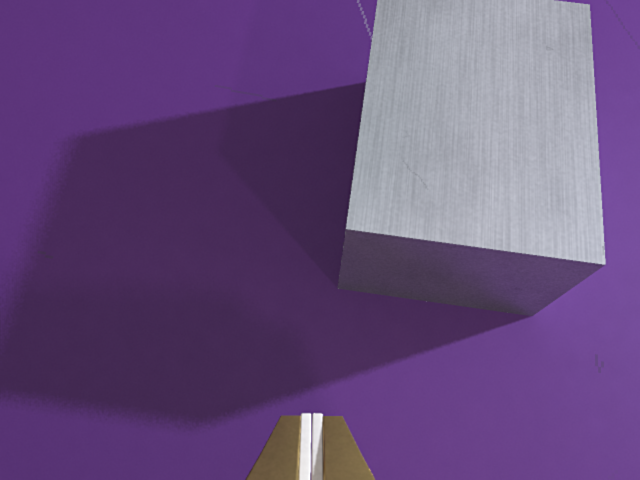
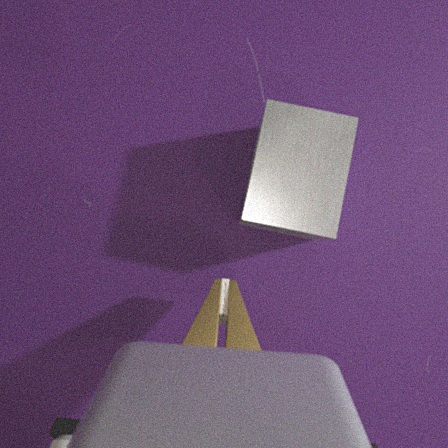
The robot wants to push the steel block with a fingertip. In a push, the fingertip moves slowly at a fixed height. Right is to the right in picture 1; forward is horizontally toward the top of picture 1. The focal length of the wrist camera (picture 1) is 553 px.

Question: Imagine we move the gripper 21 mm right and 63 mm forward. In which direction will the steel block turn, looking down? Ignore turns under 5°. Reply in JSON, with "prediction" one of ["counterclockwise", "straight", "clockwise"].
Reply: {"prediction": "clockwise"}

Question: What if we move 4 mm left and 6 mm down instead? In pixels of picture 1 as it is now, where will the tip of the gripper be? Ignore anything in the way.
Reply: (290, 435)
